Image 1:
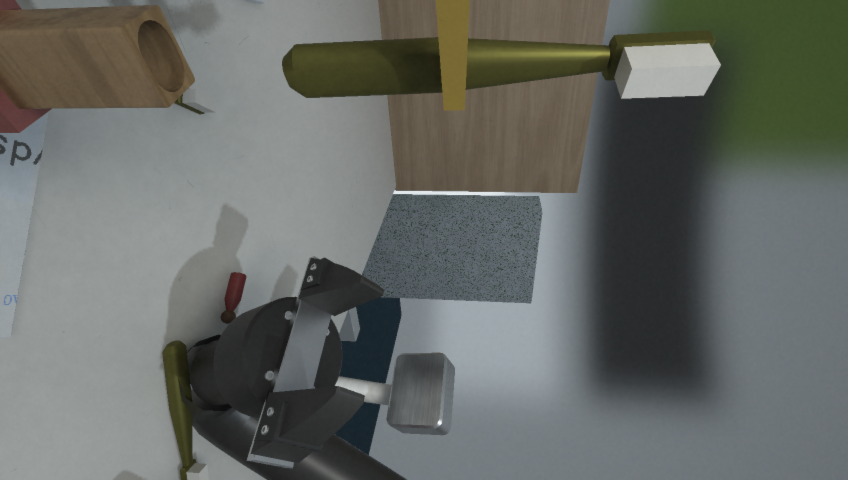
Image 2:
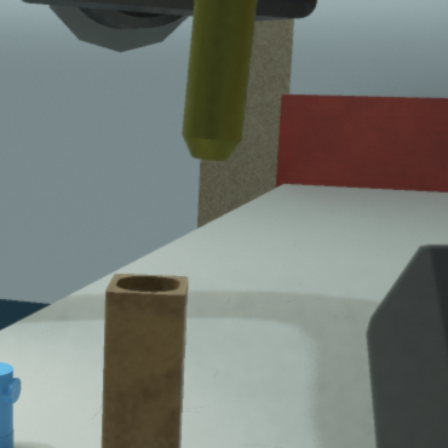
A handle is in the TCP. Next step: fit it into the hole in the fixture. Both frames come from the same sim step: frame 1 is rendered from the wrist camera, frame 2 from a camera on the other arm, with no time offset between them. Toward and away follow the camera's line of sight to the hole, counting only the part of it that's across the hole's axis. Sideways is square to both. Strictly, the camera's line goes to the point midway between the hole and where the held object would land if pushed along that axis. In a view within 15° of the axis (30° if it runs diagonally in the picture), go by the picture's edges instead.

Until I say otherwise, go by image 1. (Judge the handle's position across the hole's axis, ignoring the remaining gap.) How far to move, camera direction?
14.4 mm toward the camera.
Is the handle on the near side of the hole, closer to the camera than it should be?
No
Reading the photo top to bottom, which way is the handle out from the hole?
Toward the bottom
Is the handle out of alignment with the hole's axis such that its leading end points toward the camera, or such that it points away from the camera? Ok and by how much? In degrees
3° toward
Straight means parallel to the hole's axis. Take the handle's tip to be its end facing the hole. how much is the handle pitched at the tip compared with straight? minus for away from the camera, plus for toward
+3°
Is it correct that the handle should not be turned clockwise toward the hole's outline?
No
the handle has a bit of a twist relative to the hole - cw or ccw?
ccw
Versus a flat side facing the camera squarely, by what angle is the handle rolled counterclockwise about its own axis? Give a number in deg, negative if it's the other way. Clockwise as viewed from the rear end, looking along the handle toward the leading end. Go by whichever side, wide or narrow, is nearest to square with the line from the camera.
+35
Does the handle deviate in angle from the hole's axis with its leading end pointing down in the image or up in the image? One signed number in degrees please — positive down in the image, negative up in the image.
+1
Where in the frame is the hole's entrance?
(162, 57)
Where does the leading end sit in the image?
(288, 72)
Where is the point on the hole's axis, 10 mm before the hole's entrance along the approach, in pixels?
(199, 56)
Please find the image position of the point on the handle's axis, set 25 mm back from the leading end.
(375, 68)
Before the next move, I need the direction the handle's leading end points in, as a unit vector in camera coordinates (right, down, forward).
[-1.00, 0.01, 0.07]
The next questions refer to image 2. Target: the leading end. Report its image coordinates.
(209, 158)
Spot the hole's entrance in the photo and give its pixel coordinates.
(148, 283)
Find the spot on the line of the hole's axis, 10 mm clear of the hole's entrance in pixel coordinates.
(150, 235)
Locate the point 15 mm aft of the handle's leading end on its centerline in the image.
(217, 77)
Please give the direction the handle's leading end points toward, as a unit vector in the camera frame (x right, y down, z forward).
[-0.07, 0.97, 0.24]
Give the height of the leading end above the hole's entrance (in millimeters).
26.7
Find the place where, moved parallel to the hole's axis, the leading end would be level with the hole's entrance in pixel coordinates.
(202, 295)
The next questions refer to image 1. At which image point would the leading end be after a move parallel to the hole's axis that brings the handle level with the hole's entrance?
(201, 74)
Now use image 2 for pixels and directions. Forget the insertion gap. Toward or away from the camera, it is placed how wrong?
Too much toward the camera
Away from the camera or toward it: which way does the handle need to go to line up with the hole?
away
